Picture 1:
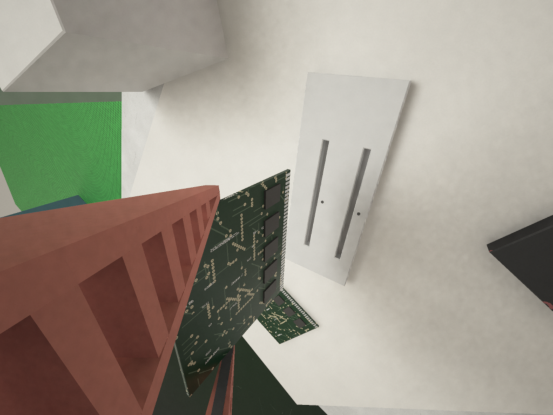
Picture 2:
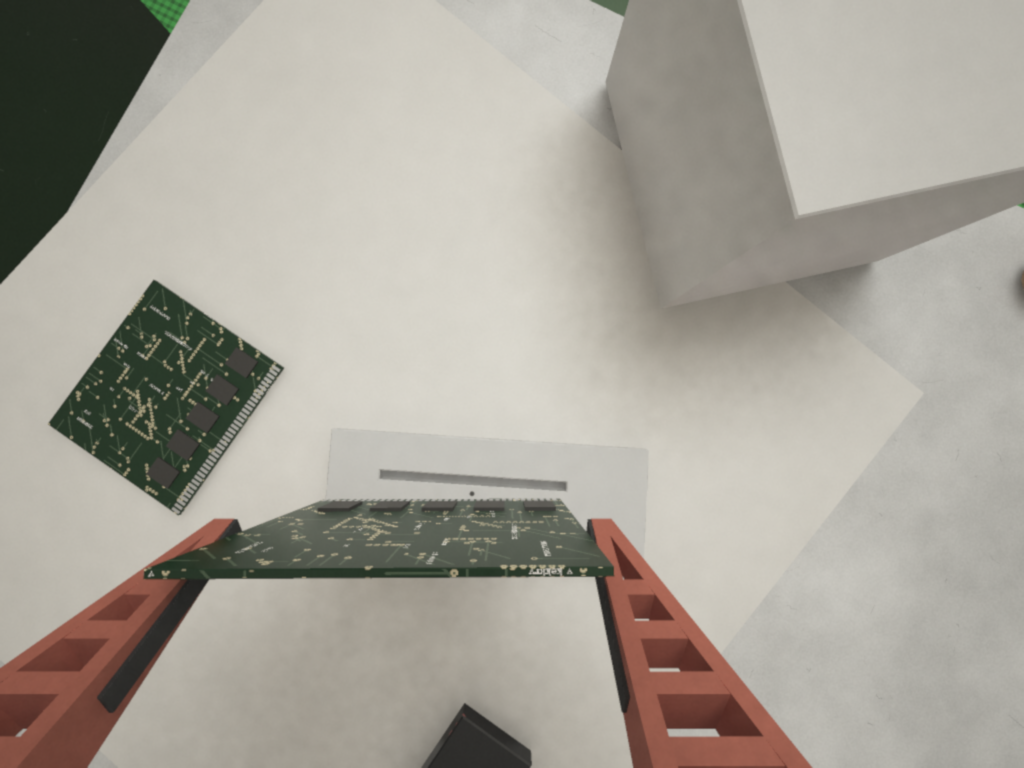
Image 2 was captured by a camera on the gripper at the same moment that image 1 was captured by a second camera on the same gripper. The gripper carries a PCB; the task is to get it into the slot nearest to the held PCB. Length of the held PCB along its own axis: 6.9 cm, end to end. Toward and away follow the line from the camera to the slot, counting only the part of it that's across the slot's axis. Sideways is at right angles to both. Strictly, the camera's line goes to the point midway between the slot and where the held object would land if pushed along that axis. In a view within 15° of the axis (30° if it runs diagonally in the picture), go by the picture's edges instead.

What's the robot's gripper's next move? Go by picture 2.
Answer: Swing the PCB's back end 3° toward the bottom of the picture, pivoting on its leading end. Twist it 4° clockwise, as seen from its back end. Move the PCB 6.3 mm right. Then push it straight in.
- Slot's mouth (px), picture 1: (315, 199)
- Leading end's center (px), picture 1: (285, 236)
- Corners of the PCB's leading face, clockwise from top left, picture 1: (287, 172), (290, 172), (283, 286), (281, 284)
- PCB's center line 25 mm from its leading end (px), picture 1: (256, 260)
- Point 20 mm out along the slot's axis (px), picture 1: (302, 211)
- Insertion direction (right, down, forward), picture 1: [0.51, -0.38, 0.77]
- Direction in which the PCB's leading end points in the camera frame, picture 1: [0.55, -0.36, 0.75]
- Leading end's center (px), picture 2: (442, 501)
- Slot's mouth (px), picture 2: (472, 480)
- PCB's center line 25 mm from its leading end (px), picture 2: (428, 517)
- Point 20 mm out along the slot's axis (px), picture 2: (468, 490)
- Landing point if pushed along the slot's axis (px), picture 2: (457, 480)
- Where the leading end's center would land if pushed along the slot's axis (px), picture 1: (313, 207)

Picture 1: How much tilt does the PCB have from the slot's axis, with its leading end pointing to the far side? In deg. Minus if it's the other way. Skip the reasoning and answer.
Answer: -1
